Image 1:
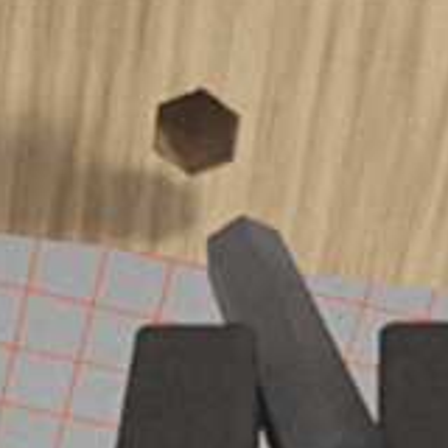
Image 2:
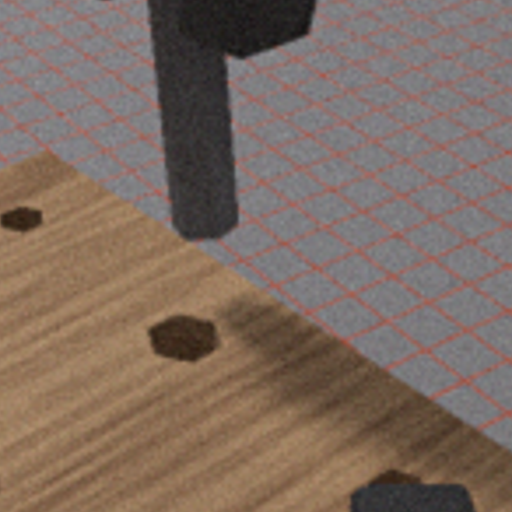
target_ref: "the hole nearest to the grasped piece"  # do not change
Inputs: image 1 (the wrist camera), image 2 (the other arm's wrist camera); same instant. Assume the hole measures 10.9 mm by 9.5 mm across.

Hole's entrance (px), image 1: (195, 133)
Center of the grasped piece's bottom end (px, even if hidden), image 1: (242, 251)
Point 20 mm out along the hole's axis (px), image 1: (193, 195)
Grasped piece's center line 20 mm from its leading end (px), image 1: (277, 334)
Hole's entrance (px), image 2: (185, 337)
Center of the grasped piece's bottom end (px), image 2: (205, 228)
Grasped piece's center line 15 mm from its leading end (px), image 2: (196, 127)
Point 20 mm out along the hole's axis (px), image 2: (186, 214)
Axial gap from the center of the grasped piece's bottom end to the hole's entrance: 10 mm
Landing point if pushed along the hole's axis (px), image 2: (204, 289)
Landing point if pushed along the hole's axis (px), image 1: (239, 216)

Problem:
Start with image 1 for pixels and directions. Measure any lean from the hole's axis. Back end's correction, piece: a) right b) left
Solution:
b

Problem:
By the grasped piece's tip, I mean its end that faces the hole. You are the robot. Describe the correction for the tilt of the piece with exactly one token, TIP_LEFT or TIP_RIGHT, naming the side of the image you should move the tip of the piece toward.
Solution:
TIP_RIGHT

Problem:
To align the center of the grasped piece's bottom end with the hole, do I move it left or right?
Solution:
Left

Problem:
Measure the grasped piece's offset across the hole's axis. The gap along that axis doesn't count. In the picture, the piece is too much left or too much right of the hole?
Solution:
Too much right

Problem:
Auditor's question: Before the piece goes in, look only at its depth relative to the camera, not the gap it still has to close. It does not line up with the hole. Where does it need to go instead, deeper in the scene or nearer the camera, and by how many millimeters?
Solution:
Nearer the camera, 10 mm

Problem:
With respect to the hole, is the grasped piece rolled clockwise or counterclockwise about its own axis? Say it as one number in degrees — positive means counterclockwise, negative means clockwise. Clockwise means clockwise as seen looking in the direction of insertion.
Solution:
10
